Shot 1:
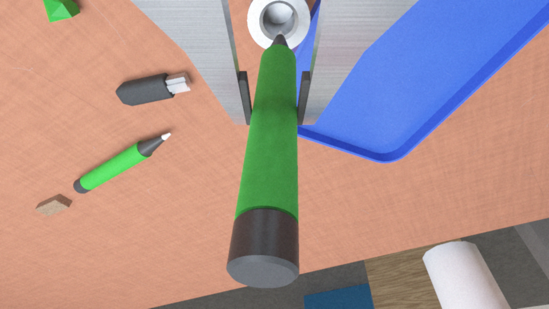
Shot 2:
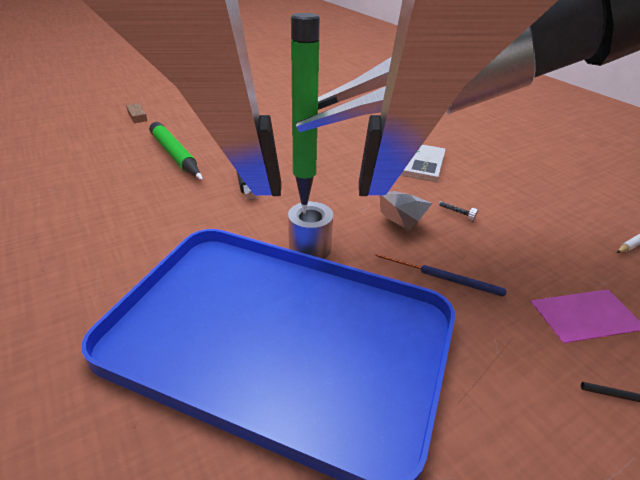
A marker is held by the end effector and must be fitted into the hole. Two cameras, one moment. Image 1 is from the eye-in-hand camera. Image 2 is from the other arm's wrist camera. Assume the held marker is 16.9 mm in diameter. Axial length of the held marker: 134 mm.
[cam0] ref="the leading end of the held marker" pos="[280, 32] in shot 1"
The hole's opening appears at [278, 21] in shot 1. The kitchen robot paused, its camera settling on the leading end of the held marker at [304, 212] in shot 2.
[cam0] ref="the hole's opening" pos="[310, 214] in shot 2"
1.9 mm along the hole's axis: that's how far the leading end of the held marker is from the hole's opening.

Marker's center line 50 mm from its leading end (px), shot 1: [277, 80]
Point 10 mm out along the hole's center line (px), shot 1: [279, 29]
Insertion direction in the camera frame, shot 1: [0.00, -0.71, 0.70]
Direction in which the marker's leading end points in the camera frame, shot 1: [0.05, -0.71, 0.70]
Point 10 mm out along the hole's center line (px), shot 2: [310, 203]
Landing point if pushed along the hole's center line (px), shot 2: [304, 214]
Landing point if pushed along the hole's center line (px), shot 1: [280, 30]

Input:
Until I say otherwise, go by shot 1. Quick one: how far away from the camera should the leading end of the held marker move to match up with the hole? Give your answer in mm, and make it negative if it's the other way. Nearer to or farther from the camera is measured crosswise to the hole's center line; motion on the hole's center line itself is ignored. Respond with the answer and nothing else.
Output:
-4.9

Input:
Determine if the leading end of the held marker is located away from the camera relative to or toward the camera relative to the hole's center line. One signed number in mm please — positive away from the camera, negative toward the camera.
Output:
4.9
